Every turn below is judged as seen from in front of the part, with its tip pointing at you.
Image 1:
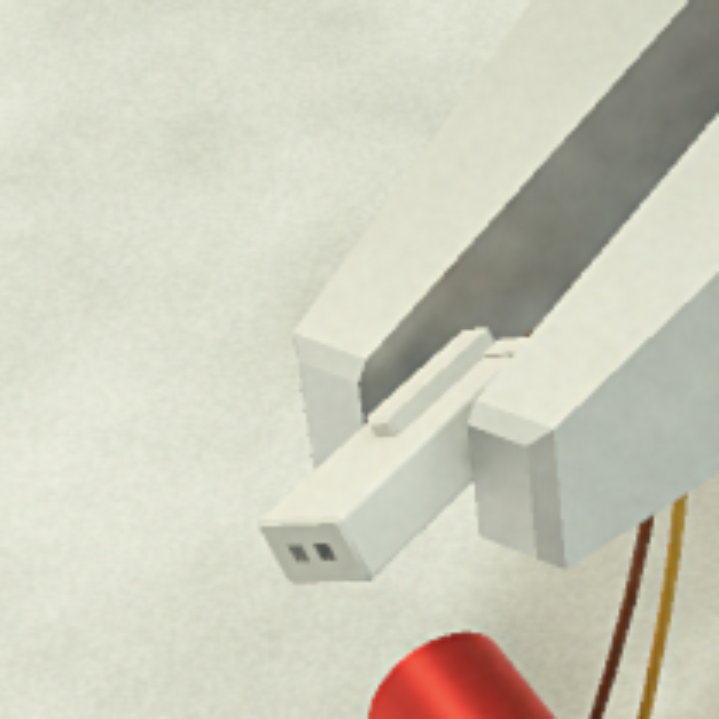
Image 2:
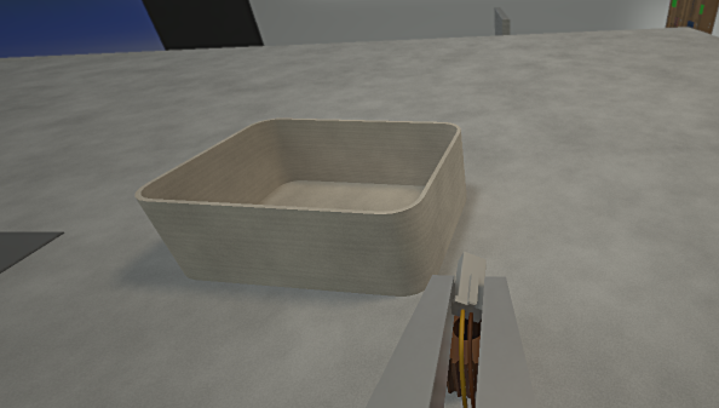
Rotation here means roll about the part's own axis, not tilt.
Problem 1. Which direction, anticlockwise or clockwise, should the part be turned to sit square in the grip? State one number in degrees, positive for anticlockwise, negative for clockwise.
-25
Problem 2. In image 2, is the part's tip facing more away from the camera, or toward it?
Away
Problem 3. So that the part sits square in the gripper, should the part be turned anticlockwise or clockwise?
Clockwise
